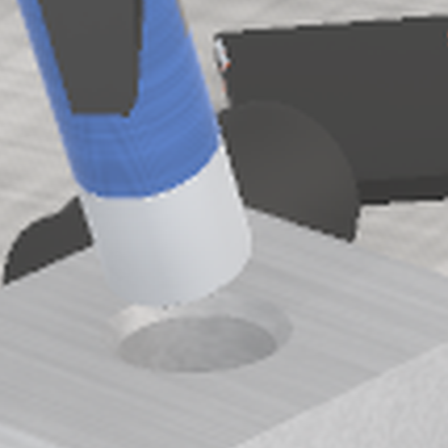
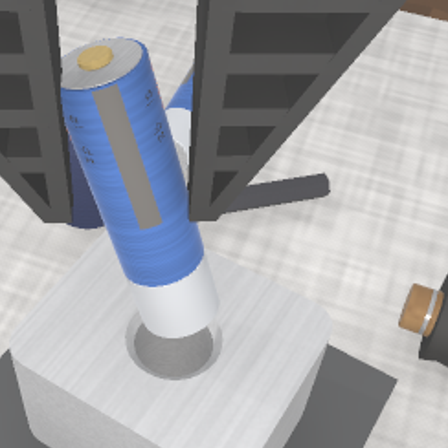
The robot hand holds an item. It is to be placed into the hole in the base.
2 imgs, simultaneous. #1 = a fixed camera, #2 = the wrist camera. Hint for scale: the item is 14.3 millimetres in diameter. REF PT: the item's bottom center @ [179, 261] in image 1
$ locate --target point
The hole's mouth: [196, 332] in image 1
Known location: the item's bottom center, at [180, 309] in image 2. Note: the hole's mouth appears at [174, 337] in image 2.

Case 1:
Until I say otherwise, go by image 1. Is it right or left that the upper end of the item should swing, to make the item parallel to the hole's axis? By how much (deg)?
Right, 11.9°
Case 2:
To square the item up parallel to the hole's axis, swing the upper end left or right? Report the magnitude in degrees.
Right, 11.9°
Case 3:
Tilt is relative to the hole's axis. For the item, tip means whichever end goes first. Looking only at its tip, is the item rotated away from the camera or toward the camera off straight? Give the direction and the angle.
Away from the camera, 13.5°
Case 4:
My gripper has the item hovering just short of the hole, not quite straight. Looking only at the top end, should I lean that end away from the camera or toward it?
Away from the camera.
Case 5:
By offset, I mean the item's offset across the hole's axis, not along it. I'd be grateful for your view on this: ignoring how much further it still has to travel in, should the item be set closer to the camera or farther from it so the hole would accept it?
closer
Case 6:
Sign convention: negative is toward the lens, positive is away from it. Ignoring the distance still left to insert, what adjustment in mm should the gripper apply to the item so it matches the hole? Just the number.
-1.3
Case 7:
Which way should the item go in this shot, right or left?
It should go right.
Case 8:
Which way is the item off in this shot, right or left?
It's off to the left.
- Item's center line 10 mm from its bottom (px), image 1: [153, 178]
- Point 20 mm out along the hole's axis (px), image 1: [189, 135]
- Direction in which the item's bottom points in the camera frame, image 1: [0.27, 0.69, 0.68]
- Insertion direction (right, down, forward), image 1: [0.06, 0.85, 0.52]
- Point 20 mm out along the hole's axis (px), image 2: [178, 271]
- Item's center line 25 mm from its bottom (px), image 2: [144, 203]
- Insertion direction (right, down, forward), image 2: [-0.04, 0.60, 0.80]
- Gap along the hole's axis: 6.8 mm
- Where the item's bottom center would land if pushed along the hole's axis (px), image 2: [179, 330]
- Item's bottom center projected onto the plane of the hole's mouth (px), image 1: [182, 326]
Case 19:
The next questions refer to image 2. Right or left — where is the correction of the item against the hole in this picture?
Left
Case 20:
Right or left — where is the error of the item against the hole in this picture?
Right
